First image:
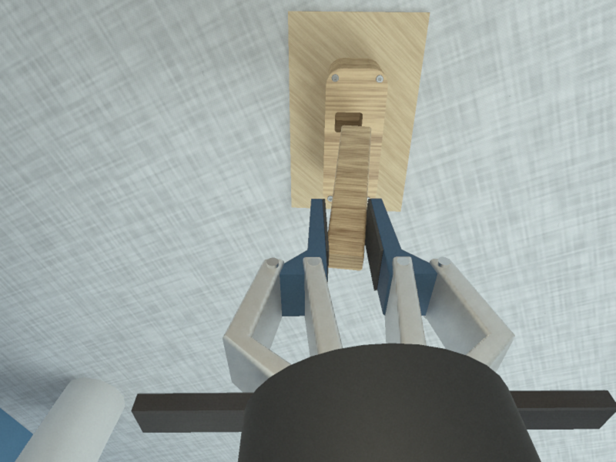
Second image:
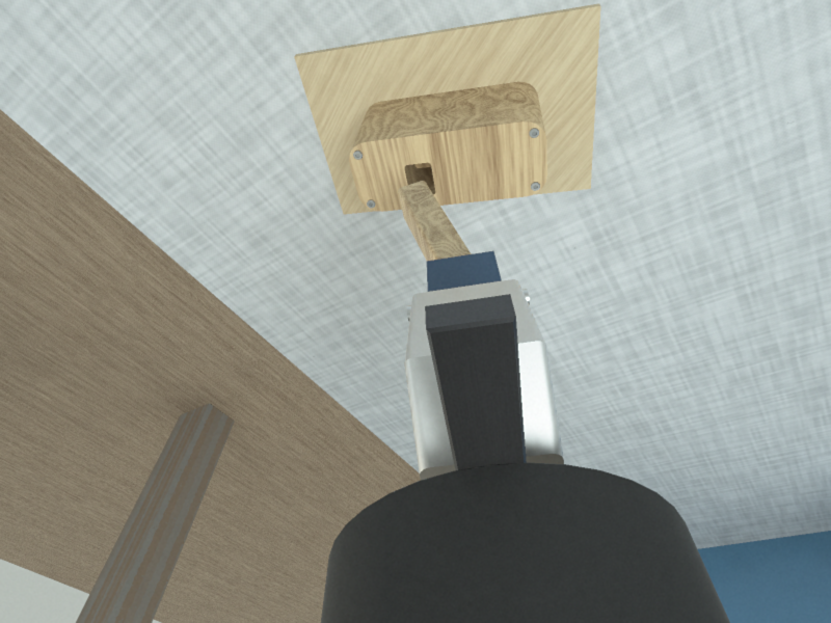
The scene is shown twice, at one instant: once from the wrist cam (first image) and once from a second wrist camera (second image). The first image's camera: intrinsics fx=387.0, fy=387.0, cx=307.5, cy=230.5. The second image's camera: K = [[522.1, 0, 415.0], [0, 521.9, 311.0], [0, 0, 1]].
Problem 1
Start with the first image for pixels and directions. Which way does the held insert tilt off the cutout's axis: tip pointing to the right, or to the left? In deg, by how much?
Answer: right, 7°

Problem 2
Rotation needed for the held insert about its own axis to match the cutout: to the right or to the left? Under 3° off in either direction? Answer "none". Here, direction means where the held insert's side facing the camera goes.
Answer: none

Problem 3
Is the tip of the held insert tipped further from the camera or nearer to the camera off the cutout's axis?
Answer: nearer

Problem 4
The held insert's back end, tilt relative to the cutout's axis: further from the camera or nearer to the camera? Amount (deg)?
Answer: further, 21°

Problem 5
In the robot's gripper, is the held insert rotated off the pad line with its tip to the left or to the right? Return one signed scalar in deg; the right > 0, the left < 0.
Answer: 8

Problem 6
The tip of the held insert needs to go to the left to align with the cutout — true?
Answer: yes

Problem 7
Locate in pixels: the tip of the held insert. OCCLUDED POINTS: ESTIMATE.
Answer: [355, 134]

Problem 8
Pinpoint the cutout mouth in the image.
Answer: [348, 122]

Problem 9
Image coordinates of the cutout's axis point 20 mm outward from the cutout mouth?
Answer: [349, 131]

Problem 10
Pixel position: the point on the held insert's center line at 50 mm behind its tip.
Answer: [349, 198]

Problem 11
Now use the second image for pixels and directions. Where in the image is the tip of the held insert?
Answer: [414, 200]

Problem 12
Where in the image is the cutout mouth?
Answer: [420, 180]

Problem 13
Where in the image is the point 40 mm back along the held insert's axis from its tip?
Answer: [444, 252]

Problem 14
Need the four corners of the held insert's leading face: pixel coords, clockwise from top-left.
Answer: [397, 188], [424, 179], [430, 211], [404, 220]

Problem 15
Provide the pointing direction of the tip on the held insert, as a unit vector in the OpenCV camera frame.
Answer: [-0.30, -0.66, 0.69]

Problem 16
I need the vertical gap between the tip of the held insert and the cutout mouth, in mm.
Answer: 24.5 mm

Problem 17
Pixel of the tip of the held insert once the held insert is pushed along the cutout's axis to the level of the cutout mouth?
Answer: [419, 173]

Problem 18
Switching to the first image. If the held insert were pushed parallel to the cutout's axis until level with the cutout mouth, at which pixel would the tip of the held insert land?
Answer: [354, 122]

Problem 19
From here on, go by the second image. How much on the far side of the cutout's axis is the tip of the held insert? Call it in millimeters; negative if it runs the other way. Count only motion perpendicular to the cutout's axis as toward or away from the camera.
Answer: -3.7

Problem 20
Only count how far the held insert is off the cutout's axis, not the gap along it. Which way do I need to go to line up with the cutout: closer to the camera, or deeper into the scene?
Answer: Deeper into the scene.
